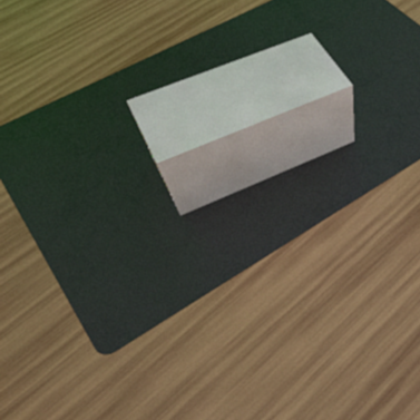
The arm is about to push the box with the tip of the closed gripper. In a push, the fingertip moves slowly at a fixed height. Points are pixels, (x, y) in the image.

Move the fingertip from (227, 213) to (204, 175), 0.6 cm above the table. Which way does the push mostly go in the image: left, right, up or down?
up

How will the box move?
It slides, and turns clockwise by about 25° (seen from above).
